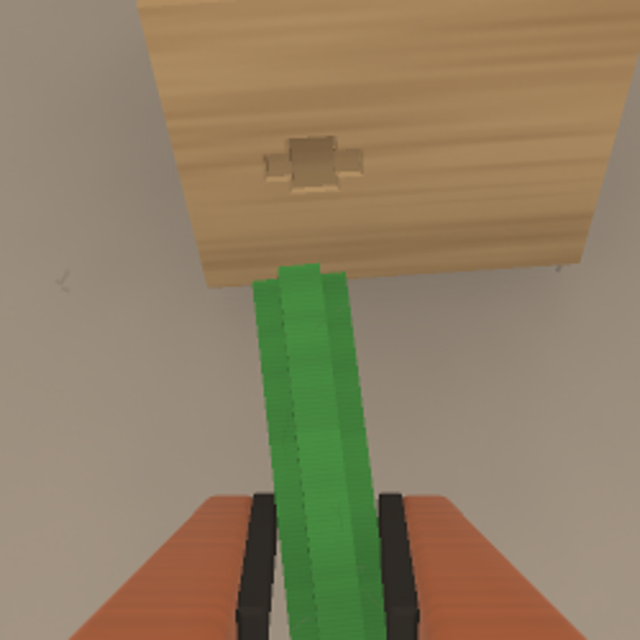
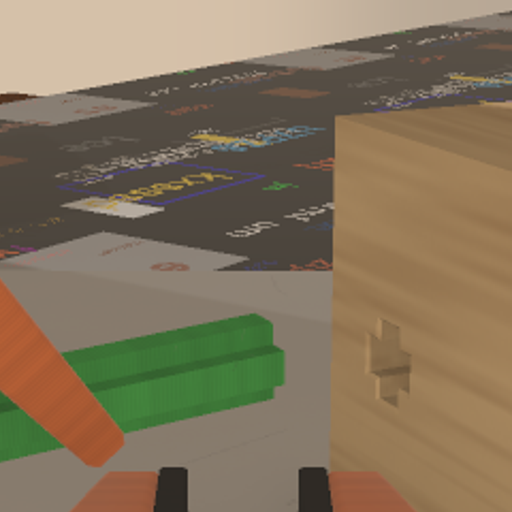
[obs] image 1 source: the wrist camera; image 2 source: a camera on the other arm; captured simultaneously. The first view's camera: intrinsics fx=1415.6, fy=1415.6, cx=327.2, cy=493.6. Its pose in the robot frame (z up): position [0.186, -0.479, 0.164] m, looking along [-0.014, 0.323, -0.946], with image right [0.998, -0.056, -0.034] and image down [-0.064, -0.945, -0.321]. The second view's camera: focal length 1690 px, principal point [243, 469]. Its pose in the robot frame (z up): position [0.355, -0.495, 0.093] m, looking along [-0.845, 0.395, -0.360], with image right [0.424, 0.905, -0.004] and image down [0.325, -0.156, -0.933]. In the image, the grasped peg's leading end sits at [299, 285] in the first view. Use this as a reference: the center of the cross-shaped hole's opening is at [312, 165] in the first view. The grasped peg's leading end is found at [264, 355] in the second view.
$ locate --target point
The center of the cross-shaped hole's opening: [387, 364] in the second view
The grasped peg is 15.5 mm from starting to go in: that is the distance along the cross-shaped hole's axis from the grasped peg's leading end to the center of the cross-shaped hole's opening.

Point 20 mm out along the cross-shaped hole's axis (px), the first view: [322, 334]
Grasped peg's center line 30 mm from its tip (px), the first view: [332, 569]
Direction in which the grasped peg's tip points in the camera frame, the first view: [-0.11, -0.95, 0.28]
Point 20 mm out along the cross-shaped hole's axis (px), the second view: [237, 387]
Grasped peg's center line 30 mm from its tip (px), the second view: [27, 407]
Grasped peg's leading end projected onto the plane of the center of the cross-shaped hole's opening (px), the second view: [379, 339]
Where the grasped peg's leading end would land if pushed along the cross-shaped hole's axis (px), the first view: [291, 153]
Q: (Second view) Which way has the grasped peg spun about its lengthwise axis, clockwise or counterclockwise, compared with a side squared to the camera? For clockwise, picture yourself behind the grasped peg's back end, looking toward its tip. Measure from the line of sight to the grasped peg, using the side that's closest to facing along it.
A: Clockwise
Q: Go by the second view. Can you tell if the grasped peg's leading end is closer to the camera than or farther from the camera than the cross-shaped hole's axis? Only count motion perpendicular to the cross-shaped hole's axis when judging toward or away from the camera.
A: Farther
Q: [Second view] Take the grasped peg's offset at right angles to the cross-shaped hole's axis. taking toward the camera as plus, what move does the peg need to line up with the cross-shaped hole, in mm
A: +1.1 mm
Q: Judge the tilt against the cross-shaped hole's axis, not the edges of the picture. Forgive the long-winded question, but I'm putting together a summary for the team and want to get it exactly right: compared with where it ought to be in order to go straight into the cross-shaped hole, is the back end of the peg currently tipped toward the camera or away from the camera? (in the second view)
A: Toward
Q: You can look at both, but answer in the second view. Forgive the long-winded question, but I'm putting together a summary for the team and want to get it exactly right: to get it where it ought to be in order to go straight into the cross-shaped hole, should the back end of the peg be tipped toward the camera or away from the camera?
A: Away
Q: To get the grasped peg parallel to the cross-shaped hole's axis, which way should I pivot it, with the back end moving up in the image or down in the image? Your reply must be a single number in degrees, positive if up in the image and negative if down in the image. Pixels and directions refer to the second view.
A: 4
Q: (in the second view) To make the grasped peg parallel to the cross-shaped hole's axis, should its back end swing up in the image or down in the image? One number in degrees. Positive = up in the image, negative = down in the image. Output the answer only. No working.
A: 4
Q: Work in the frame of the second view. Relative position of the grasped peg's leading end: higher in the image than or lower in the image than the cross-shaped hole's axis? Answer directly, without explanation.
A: Higher
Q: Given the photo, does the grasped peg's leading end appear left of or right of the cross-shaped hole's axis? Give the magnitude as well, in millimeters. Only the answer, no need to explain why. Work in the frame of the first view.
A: Left, 2.1 mm
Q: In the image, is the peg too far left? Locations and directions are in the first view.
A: Yes
